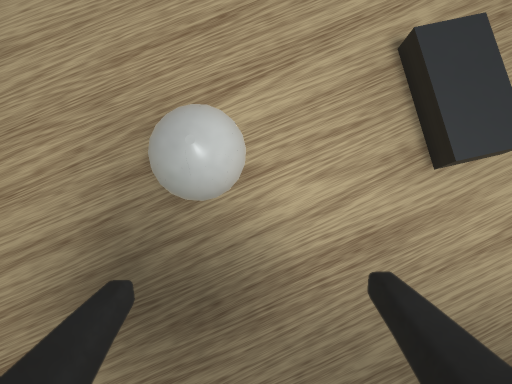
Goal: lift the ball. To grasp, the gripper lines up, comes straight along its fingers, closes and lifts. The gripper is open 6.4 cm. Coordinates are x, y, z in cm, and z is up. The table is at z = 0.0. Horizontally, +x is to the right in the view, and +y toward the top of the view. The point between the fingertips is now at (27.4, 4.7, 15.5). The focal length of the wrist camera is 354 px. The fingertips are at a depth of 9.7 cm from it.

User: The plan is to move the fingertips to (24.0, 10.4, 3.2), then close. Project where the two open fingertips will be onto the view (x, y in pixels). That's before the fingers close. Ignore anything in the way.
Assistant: (148, 171) and (248, 168)

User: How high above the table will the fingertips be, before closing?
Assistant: 3.2 cm

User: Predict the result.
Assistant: It's held firmly, and lifts cleanly.
